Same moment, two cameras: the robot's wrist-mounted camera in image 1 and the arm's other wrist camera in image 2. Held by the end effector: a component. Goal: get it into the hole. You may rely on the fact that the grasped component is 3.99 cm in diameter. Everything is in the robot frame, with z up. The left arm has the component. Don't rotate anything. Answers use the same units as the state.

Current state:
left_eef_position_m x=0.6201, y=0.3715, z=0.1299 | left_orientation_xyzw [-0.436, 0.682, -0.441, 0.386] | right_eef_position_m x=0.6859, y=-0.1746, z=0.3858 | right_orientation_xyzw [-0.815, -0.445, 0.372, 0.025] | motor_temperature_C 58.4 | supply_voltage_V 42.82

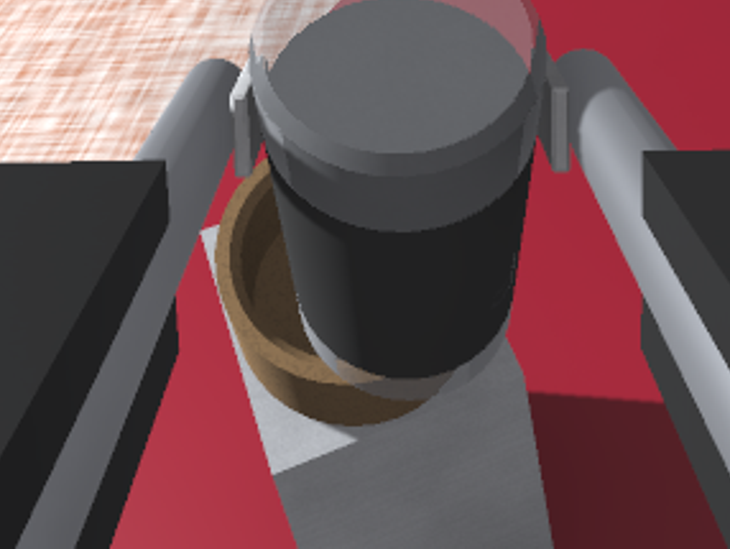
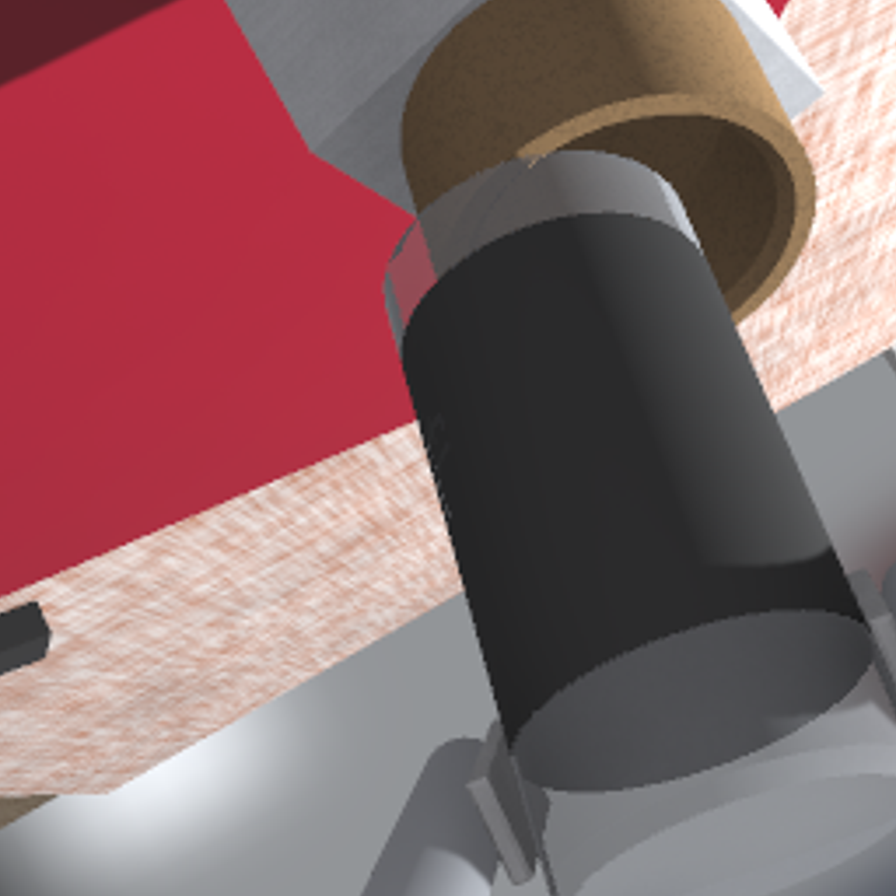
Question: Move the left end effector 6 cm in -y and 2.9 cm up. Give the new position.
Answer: x=0.6201, y=0.3115, z=0.1589

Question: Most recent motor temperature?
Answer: 58.4 C
